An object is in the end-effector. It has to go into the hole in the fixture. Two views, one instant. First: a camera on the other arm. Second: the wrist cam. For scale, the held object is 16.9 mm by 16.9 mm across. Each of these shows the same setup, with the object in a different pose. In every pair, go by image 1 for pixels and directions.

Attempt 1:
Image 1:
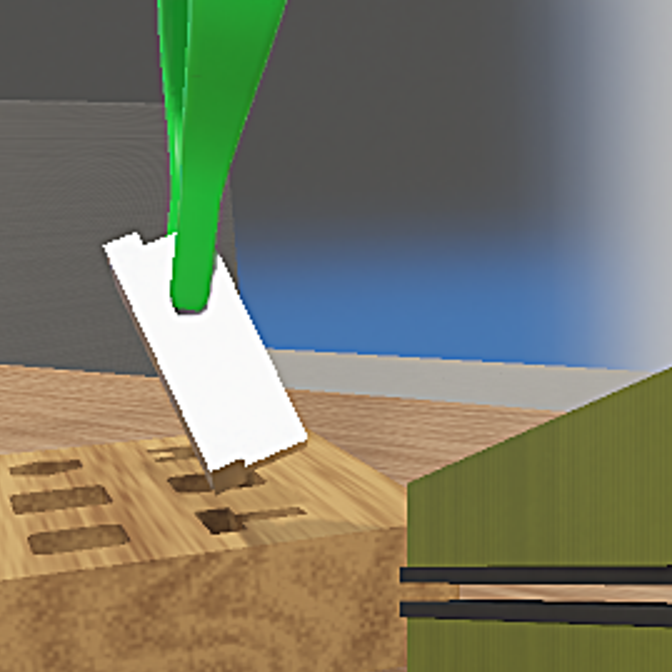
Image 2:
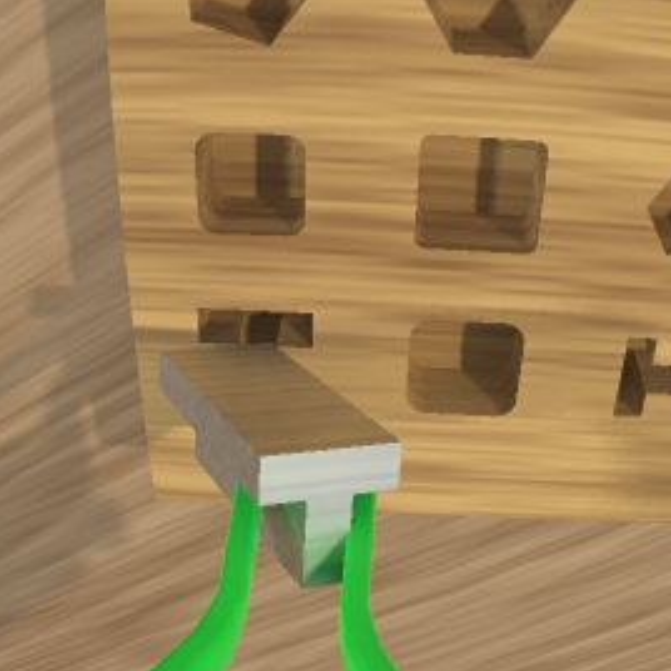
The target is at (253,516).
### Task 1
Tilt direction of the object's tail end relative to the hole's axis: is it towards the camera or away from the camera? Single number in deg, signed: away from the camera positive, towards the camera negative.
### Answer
+26
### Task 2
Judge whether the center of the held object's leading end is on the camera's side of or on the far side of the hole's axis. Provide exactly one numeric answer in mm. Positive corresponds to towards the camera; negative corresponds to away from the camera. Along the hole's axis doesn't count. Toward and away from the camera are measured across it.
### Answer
+4.5
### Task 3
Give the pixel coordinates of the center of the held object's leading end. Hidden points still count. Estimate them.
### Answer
(260,463)
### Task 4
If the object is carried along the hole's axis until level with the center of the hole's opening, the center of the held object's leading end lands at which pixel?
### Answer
(265,522)

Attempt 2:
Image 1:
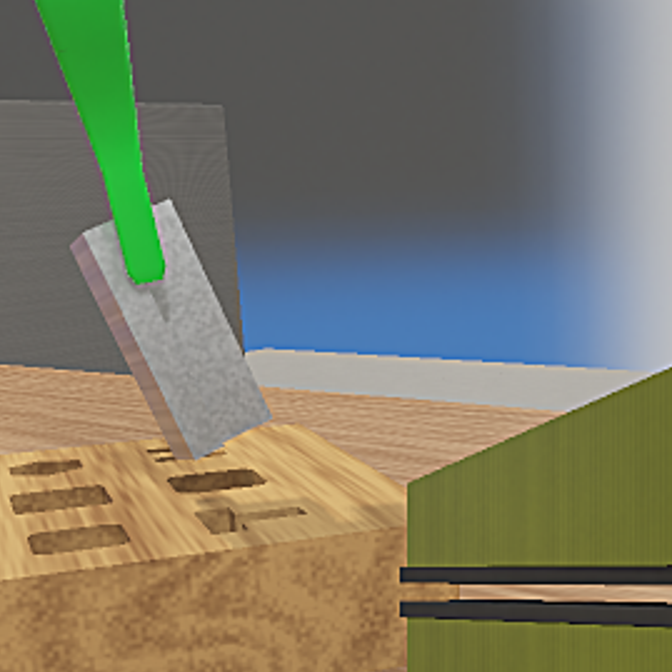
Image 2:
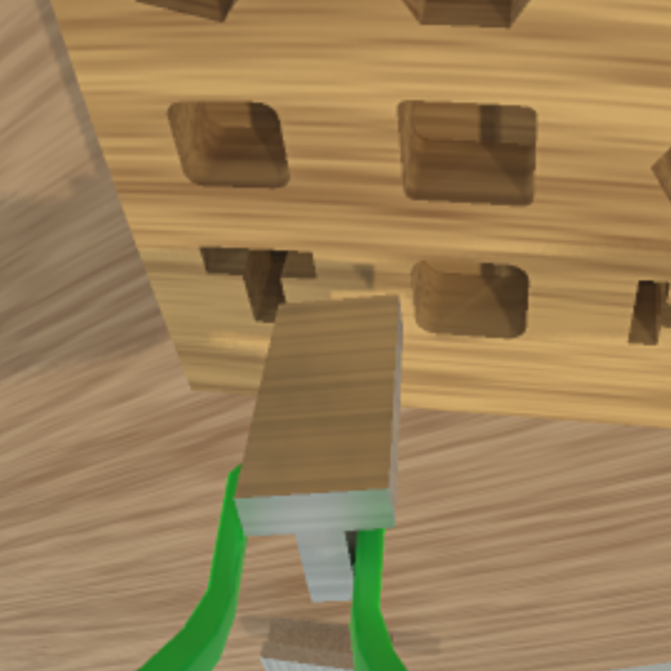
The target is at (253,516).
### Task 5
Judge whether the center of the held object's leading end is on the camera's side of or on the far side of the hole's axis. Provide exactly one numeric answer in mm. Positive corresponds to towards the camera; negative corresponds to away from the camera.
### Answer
-14.5
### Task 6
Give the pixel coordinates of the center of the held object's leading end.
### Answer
(227,438)
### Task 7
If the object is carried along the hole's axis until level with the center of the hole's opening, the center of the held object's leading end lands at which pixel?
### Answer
(232,498)

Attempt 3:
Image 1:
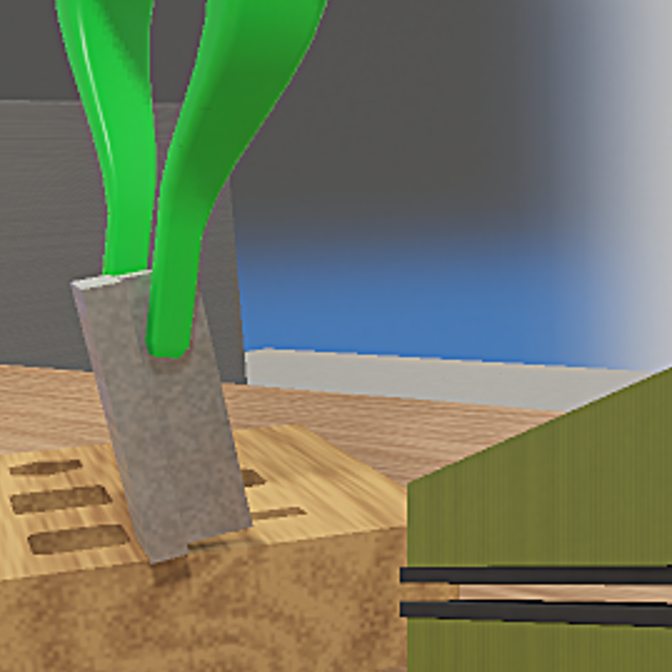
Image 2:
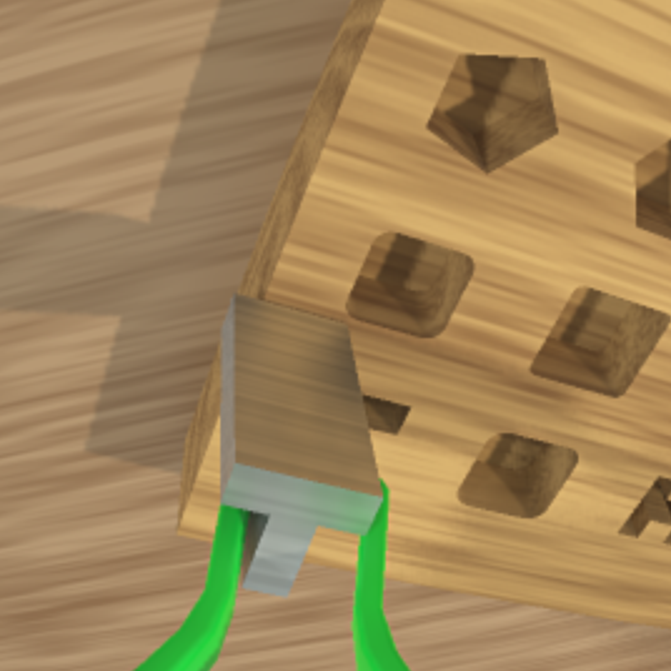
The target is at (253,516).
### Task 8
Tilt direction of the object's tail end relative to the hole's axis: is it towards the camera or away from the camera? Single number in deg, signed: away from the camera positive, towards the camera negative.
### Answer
-1
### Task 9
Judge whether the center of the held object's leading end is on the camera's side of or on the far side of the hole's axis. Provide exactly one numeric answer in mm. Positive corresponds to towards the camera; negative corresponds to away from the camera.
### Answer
+16.8
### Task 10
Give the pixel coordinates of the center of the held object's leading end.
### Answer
(197,536)
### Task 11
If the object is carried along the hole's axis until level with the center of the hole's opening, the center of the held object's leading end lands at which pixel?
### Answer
(198,546)

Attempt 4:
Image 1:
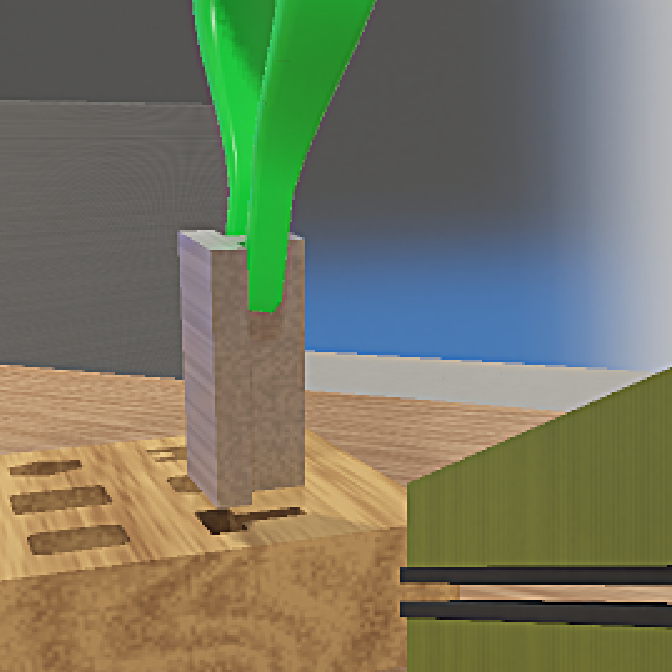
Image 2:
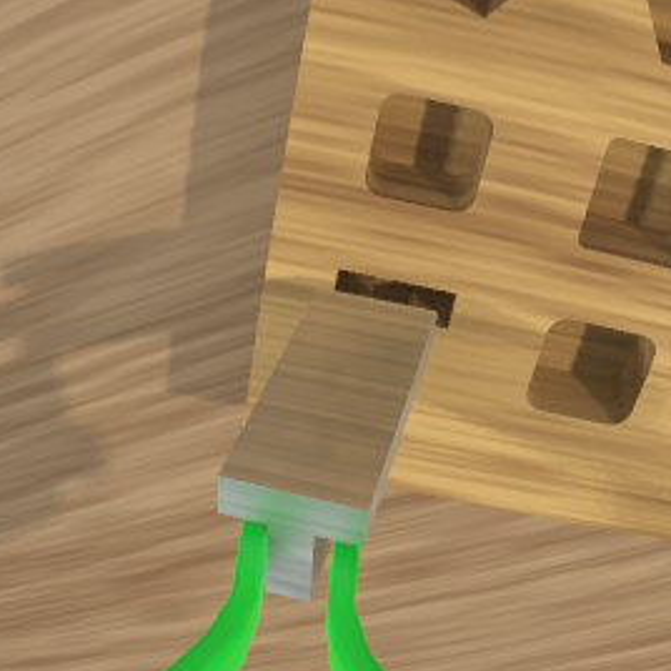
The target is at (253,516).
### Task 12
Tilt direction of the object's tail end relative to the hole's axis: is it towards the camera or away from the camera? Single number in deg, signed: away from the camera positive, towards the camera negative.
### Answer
-8
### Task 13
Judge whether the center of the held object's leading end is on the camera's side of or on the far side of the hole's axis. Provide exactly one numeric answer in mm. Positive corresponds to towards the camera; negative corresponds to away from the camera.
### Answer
+1.6
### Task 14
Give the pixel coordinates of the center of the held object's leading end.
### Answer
(251,485)
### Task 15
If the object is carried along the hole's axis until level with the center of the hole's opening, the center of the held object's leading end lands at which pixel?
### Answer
(254,518)

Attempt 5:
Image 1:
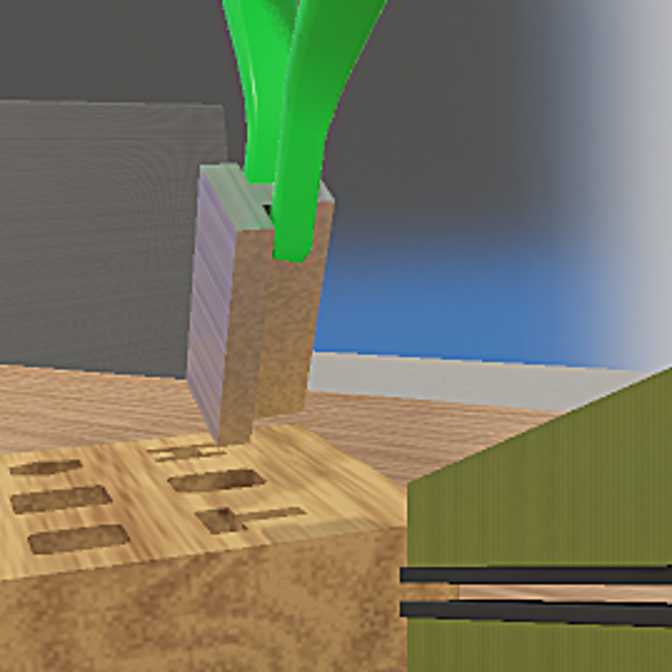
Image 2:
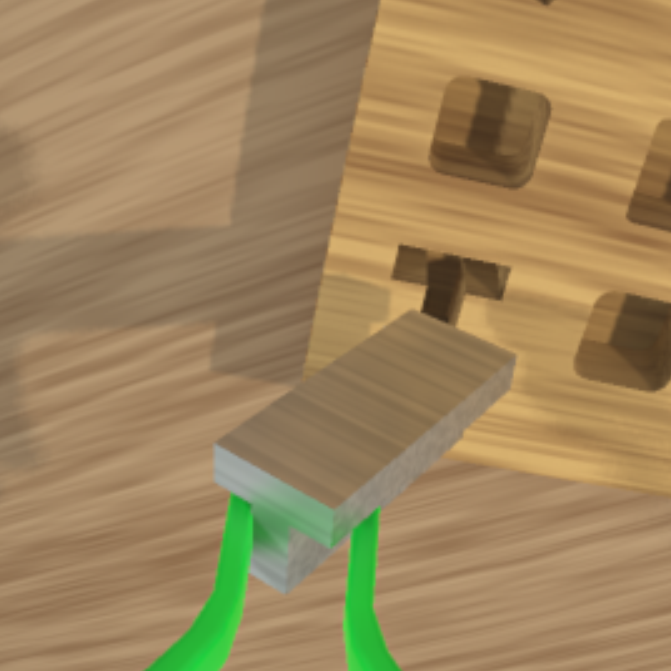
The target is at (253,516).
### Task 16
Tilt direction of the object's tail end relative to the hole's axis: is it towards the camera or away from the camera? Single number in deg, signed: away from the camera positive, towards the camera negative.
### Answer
-31
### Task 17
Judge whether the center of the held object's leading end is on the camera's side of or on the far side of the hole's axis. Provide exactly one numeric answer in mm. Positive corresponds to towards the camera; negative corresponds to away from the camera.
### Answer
-2.2
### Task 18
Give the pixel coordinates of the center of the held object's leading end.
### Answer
(250,407)
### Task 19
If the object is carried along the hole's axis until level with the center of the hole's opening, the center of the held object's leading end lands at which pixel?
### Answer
(259,512)

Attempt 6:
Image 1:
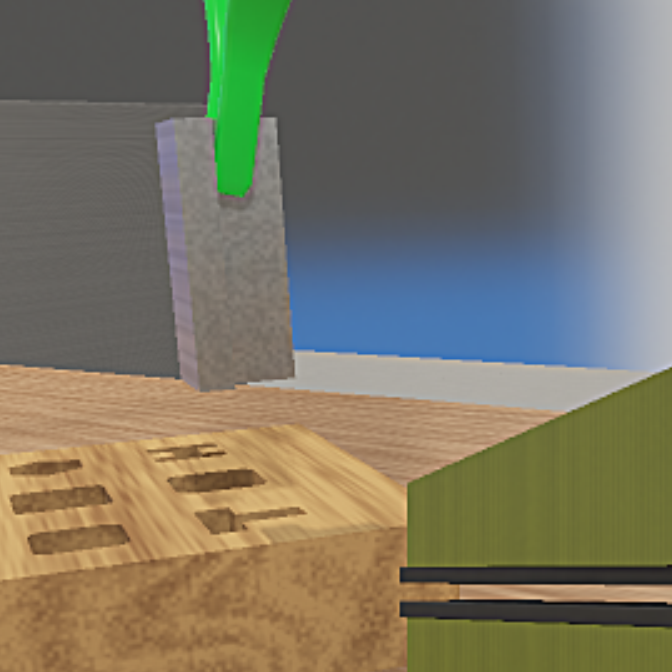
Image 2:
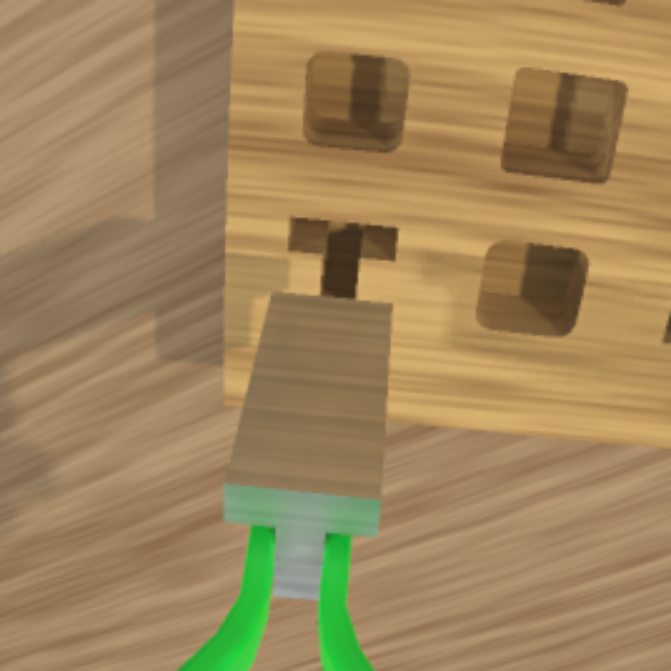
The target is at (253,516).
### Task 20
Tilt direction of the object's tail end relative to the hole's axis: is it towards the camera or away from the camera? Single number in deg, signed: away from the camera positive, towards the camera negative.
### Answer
0
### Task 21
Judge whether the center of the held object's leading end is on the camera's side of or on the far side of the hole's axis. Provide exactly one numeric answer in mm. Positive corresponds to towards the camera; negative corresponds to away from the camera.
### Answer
0.0
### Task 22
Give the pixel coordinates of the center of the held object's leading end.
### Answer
(241,380)
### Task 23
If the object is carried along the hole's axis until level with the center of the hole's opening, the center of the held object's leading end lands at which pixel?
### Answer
(253,516)
